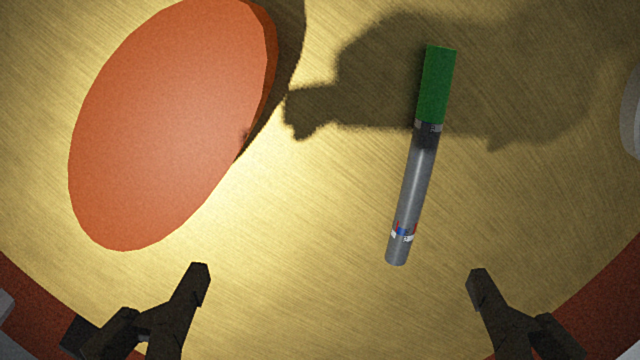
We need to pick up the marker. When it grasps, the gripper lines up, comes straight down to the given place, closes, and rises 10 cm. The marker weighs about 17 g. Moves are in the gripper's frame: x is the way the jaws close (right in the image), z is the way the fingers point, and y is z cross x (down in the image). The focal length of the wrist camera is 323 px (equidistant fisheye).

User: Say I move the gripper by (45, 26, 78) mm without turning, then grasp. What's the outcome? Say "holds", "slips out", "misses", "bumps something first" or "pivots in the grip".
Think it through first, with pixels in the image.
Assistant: Open fingertips: (319, 219) and (476, 221)
Their height above the table: 5 mm
Way in: clear.
The fingers overlap it by 11 mm from their tips.
Width at the pads: 16 mm
Once gripped, the pads press on it head-on.
Weight: about 17 g
Center of mass: (419, 167), 41 mm horizontally from the middle of where it's gripped
The pads can hold that.
Answer: holds
